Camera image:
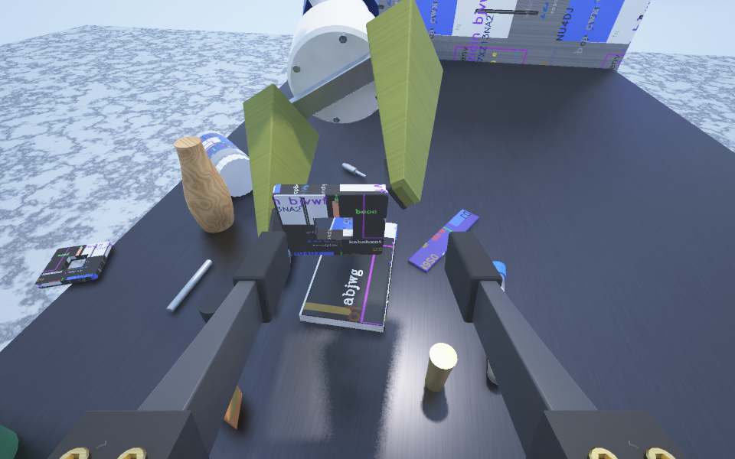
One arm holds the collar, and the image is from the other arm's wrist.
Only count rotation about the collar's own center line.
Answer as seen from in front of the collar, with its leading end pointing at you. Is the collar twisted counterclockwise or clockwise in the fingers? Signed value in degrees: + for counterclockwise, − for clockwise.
-31
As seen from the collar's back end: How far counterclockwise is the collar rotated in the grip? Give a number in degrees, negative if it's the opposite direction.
31
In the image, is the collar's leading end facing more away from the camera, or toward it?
toward
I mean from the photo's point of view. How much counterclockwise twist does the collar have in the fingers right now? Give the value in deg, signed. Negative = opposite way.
-31
